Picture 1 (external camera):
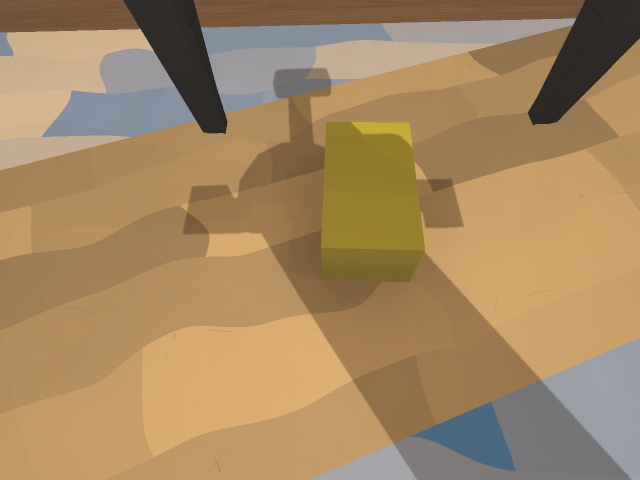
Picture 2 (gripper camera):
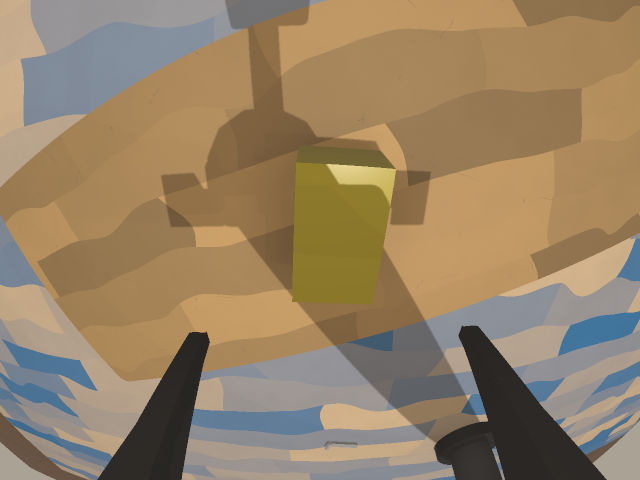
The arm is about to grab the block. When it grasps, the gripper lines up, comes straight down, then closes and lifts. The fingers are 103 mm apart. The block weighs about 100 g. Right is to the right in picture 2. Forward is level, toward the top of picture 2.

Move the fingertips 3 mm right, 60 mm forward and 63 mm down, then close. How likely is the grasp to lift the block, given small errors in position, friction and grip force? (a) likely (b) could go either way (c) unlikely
c

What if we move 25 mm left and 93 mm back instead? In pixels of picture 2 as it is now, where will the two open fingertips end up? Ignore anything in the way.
(205, 436) and (375, 439)

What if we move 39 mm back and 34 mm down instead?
(237, 342) and (421, 338)

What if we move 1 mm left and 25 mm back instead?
(218, 375) and (442, 368)
